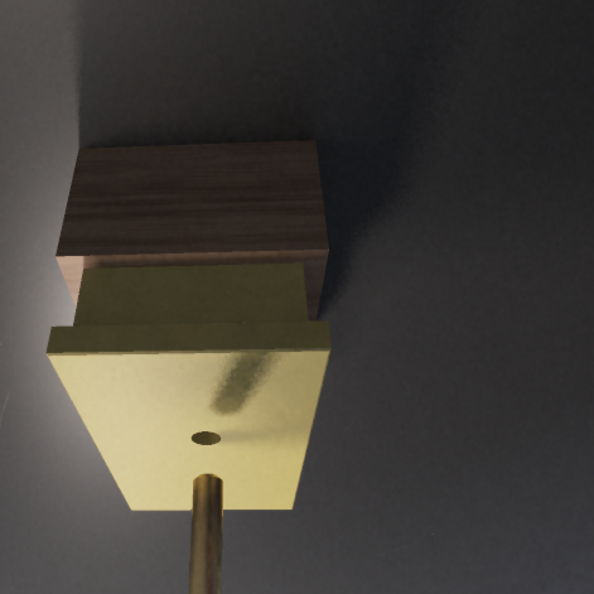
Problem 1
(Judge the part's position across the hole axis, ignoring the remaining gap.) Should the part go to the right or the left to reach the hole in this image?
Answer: The left
